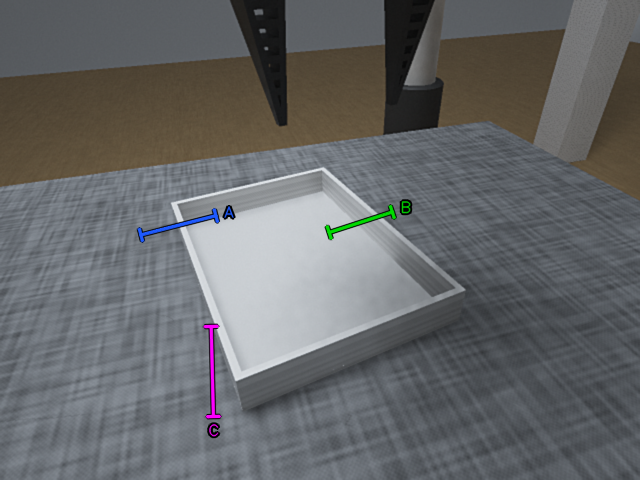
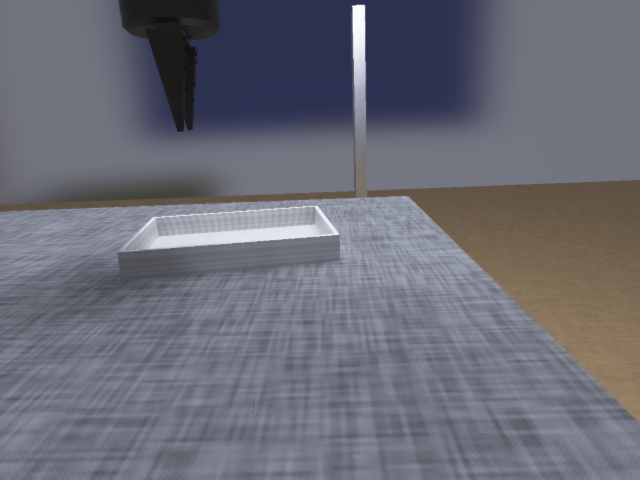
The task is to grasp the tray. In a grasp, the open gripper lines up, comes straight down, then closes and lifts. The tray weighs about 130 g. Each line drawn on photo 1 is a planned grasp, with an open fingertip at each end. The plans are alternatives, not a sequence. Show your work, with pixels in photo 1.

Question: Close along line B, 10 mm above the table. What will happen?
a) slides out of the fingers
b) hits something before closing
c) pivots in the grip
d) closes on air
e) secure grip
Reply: Open fingertips: (329, 232) and (392, 212)
Way in: clear.
The fingers overlap it by 15 mm from their tips.
Width at the pads: 3 mm
Once gripped, the pads press on it head-on.
Weight: about 130 g
Center of mass: (295, 259), 71 mm horizontally from the middle of where it's gripped
The pads can hold that.
Answer: e

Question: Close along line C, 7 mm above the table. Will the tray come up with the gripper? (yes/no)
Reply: Open fingertips: (211, 326) and (213, 416)
Way in: a finger hits the tray at (209, 304).
Answer: no
